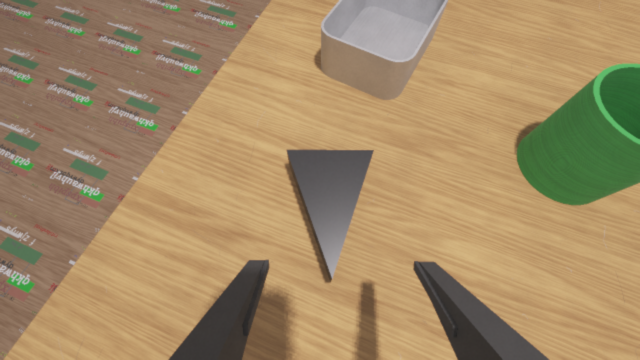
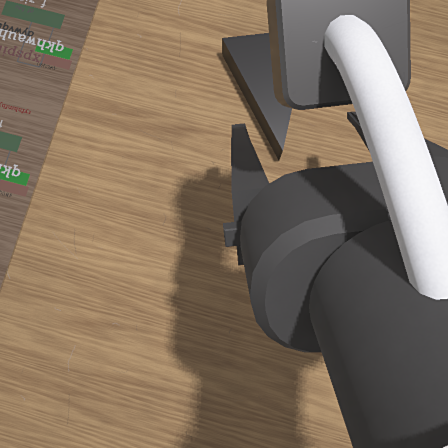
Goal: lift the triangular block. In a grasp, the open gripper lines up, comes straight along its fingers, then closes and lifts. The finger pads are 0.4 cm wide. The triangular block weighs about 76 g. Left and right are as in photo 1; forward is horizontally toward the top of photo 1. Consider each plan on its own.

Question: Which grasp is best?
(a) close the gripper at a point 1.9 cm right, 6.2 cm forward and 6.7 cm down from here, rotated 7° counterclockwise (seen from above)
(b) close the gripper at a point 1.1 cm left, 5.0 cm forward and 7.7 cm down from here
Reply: (b)

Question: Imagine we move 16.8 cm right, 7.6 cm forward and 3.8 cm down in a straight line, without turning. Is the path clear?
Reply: No.

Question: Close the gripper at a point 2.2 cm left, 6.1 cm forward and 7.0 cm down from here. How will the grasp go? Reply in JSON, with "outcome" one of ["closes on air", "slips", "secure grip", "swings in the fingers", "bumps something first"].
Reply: {"outcome": "bumps something first"}

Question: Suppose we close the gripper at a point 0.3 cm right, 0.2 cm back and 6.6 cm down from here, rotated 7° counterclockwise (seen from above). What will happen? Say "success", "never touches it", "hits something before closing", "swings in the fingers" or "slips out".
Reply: never touches it

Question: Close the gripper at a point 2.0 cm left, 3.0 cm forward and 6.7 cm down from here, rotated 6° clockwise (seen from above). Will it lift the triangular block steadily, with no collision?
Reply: Yes.

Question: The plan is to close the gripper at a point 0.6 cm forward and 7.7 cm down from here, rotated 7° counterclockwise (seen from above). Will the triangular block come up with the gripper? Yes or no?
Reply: Yes

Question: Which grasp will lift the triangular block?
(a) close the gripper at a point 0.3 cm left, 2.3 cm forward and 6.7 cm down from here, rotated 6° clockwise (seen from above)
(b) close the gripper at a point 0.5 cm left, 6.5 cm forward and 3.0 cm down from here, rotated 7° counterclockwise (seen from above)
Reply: (a)

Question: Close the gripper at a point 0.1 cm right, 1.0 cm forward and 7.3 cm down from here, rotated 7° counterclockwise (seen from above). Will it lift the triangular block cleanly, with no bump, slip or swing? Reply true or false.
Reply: true

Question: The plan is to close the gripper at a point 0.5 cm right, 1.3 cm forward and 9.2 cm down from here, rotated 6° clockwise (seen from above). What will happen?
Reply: A finger hits the table on the way in.
